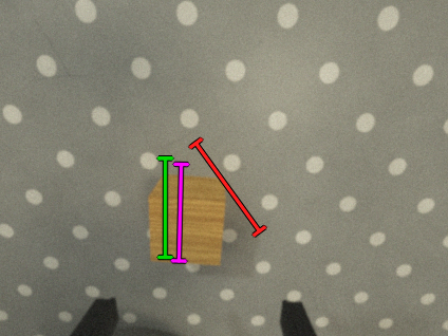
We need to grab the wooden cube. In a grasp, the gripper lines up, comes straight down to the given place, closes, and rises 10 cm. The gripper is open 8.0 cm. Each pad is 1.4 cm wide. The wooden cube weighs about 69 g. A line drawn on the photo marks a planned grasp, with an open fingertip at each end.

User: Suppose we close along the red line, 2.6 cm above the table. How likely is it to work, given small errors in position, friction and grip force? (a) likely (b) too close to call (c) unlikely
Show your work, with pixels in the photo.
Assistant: Open fingertips: [195, 143] and [259, 231]
Way in: clear.
The fingers overlap it by 2.3 cm from their tips.
They only catch its edge, so the first finger pushes it aside.
Answer: c
